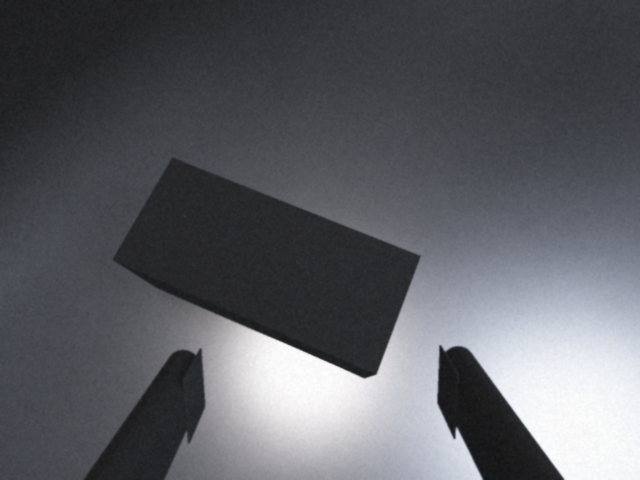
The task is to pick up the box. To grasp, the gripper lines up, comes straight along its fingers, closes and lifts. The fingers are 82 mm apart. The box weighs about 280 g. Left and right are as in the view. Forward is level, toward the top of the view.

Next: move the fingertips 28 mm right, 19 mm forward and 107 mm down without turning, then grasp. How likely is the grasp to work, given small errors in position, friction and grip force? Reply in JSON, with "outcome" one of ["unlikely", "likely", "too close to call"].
{"outcome": "unlikely"}

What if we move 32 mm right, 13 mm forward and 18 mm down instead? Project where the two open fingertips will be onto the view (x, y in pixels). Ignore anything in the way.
(296, 344) and (503, 342)

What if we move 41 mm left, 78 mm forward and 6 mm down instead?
(123, 183) and (321, 180)
